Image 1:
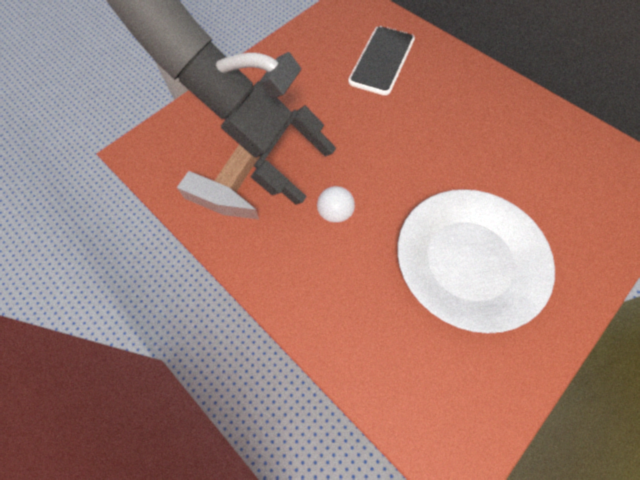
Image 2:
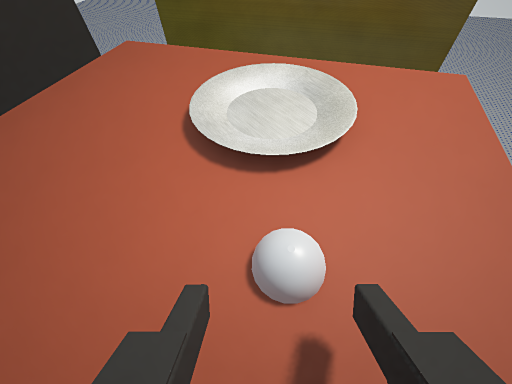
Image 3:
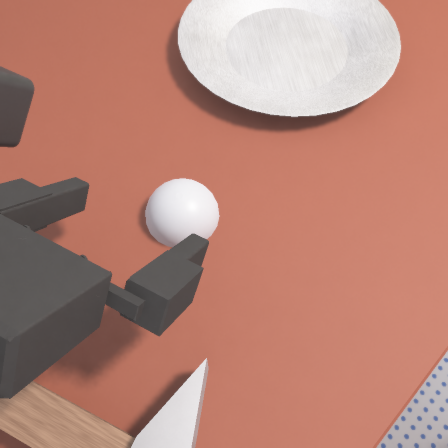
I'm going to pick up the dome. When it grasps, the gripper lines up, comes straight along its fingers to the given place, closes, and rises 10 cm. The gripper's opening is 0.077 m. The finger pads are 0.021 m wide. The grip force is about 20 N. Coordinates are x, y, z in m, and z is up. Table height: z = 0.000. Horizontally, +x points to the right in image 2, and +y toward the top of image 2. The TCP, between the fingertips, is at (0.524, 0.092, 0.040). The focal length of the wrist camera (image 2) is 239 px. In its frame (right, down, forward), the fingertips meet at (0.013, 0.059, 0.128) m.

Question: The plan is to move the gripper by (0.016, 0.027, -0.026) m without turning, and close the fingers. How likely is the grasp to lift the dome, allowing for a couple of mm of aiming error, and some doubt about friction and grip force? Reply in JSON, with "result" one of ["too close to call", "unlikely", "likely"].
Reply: {"result": "too close to call"}
